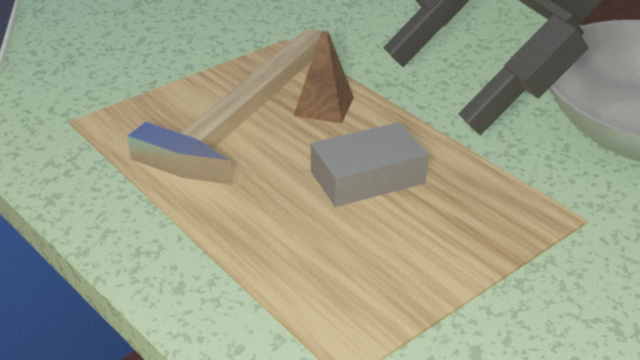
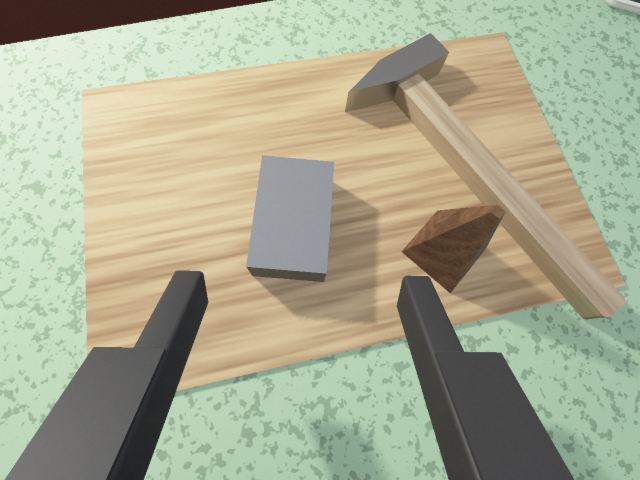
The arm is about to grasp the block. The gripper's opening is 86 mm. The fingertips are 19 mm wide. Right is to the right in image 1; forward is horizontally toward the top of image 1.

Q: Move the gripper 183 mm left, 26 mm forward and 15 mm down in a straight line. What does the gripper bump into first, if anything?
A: The pyramid
